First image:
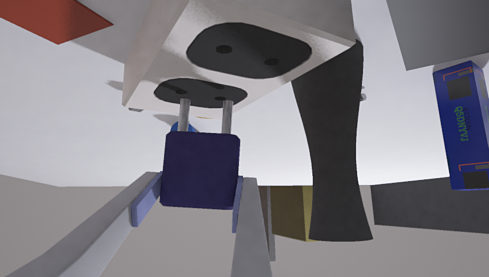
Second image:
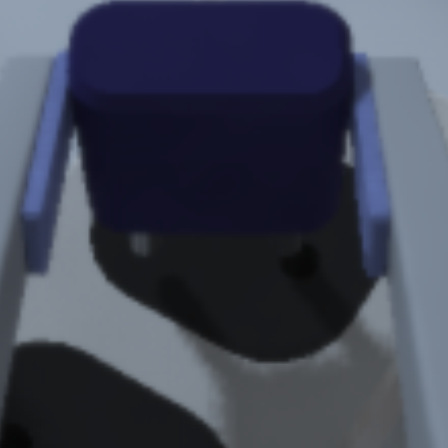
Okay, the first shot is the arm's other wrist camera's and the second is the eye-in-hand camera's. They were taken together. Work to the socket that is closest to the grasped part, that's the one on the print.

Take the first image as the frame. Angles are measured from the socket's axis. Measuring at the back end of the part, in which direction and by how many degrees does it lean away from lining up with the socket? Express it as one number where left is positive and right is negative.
+4.1°
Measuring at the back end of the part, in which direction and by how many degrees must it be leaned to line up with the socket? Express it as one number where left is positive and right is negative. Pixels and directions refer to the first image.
-4.1°
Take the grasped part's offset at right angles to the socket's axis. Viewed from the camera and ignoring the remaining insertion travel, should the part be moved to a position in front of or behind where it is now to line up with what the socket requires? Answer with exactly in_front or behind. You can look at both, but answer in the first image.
behind
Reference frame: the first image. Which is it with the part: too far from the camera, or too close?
Too close to the camera, 4 mm.
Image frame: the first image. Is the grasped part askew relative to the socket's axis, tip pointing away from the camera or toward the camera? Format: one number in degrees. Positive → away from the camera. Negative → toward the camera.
-3.9
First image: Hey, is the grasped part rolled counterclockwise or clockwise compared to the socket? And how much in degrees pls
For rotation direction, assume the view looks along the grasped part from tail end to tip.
31.5° counterclockwise
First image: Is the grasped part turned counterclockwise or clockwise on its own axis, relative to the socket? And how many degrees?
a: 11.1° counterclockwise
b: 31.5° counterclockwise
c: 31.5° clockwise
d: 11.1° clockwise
b
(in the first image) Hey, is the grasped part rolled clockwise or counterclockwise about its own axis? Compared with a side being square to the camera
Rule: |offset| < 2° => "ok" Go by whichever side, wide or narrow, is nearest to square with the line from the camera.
counterclockwise
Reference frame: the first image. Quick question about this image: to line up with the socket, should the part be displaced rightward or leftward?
It should be displaced leftward.
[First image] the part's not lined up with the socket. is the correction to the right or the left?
to the left
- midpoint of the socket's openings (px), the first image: (201, 95)
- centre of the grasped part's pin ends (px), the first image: (206, 99)
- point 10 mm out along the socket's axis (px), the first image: (201, 116)
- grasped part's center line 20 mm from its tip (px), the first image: (203, 144)
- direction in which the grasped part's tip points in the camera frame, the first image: [0.06, -0.99, 0.16]
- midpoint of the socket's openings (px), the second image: (240, 230)
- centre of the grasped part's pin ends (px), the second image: (216, 244)
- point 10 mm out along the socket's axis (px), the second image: (234, 199)
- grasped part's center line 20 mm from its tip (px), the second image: (213, 170)
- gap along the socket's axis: 3 mm
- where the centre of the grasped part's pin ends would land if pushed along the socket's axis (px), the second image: (218, 253)
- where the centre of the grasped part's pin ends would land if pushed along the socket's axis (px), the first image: (206, 92)
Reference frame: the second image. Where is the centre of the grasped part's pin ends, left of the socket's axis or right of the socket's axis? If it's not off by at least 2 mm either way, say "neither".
left
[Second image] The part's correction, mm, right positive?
4 mm
